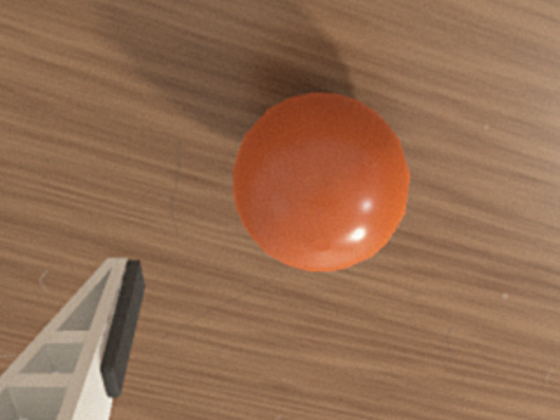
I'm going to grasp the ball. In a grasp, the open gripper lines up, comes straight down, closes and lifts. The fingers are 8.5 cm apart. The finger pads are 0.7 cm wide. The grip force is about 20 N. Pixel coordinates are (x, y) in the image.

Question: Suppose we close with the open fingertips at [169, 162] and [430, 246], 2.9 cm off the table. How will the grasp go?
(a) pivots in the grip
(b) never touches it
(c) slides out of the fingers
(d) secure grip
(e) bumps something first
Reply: d
